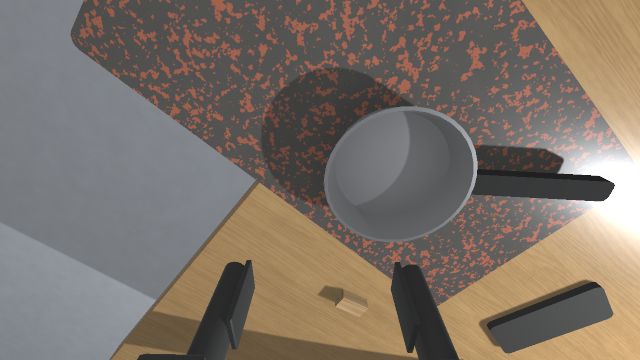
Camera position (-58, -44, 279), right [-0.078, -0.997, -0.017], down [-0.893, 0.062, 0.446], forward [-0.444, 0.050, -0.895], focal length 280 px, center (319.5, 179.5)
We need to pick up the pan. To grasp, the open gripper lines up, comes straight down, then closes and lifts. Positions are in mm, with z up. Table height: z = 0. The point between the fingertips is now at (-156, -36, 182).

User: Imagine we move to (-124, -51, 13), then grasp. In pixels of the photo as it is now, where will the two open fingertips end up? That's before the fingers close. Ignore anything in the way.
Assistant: (303, 116) and (371, 117)

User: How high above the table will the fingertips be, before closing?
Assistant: 13 mm

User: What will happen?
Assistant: A finger hits the pan on the way in.
